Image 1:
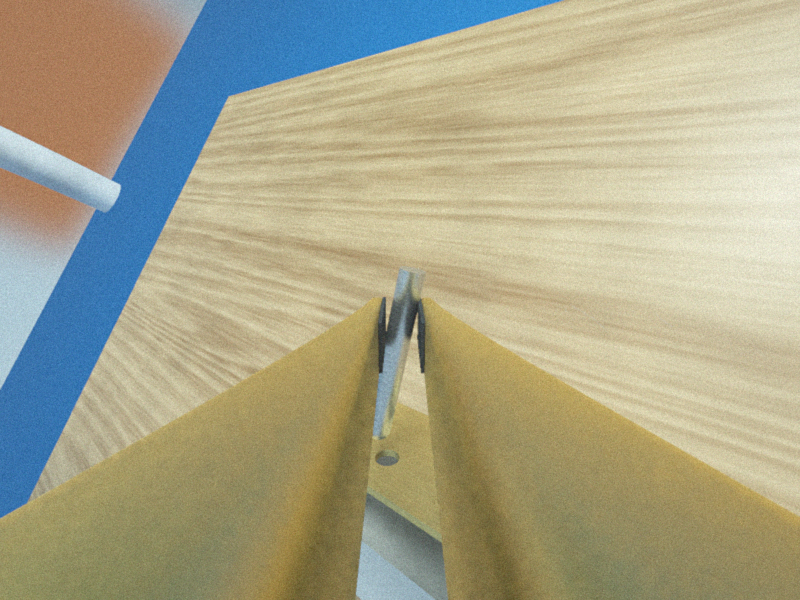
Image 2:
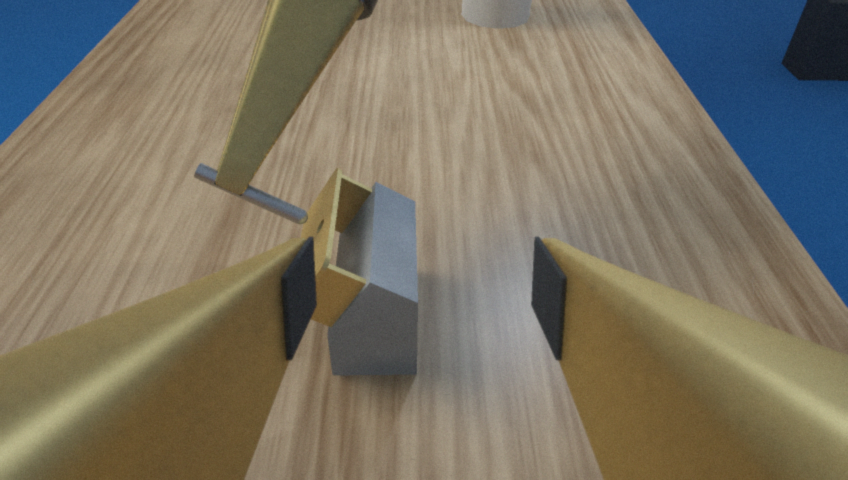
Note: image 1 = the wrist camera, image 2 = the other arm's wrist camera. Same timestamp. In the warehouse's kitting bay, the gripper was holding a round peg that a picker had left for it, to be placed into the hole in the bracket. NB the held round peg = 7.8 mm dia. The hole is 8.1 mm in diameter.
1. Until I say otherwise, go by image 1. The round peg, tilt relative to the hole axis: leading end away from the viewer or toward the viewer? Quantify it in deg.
away, 1°
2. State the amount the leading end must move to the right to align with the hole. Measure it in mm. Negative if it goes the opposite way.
3
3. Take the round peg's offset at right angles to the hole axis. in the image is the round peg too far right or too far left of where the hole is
too far left
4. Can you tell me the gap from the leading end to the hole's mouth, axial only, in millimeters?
8 mm
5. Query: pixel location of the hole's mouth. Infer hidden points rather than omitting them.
(387, 457)
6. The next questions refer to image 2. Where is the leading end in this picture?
(307, 219)
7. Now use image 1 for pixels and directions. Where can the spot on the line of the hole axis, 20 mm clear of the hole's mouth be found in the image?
(386, 403)
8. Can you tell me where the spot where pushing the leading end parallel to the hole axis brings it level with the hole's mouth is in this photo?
(377, 457)
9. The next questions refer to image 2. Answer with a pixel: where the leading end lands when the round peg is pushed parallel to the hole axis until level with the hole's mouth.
(321, 226)
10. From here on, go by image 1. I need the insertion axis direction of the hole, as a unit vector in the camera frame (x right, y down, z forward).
[0.00, 0.96, 0.27]
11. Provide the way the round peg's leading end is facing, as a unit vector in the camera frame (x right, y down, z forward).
[-0.20, 0.94, 0.27]
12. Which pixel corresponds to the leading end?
(376, 437)
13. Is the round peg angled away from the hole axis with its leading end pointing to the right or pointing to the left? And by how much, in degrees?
left, 11°
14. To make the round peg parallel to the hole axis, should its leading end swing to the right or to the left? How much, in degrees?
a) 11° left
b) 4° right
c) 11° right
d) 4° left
c
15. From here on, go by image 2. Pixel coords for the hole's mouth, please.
(320, 226)
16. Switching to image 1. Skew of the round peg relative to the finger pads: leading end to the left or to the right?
left
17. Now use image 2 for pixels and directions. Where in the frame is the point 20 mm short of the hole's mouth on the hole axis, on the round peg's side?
(283, 209)
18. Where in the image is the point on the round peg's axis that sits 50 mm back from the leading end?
(210, 175)
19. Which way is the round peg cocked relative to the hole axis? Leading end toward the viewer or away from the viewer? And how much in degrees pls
toward, 12°
